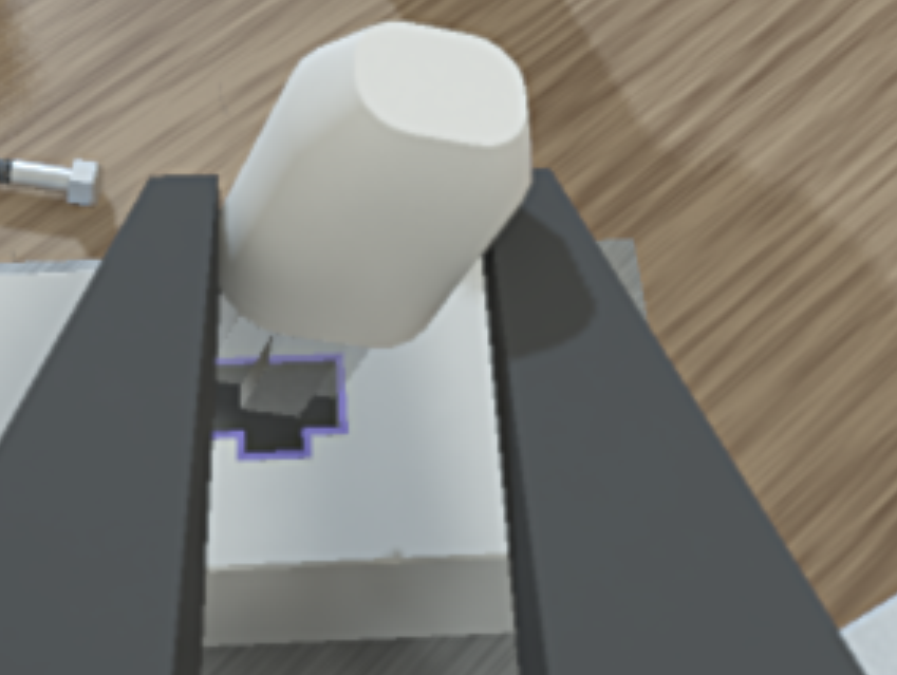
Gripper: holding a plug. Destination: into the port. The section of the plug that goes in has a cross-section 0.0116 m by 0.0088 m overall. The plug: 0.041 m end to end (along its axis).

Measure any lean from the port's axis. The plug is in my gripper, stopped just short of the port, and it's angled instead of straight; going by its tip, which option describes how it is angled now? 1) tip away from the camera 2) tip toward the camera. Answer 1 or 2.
1

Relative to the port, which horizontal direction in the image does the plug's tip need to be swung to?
Right

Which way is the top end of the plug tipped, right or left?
It's tipped right.

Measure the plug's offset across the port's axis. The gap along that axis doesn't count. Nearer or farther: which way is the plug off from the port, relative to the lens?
Nearer

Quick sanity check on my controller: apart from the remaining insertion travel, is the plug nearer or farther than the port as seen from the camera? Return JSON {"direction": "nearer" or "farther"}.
{"direction": "nearer"}
